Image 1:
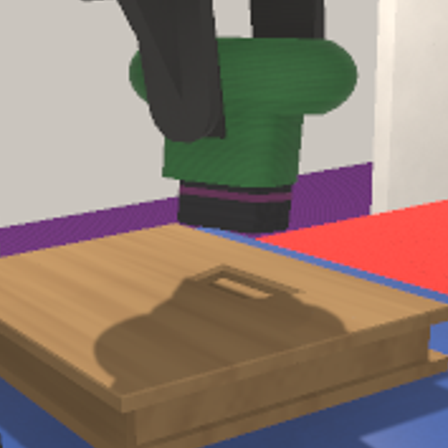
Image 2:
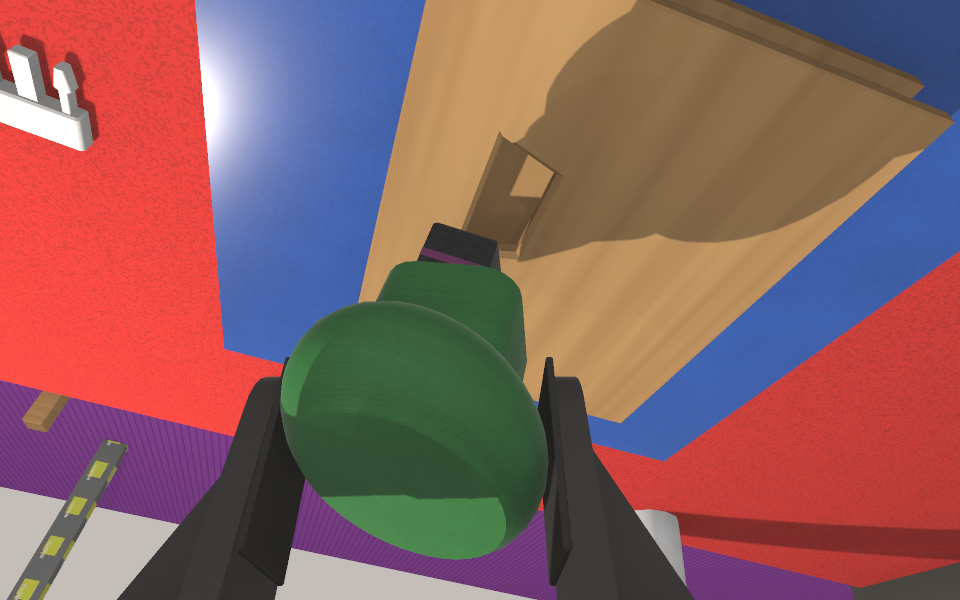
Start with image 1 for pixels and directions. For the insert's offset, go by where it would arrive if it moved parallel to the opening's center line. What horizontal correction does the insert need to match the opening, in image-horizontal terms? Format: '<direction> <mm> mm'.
right 2.8 mm
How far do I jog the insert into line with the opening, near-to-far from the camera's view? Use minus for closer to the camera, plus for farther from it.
-7.3 mm
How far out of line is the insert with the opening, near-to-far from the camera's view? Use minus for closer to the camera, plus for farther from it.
+7.3 mm
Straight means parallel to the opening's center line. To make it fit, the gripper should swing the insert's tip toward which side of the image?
Right
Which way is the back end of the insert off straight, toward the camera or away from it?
Away from the camera, by 4°.
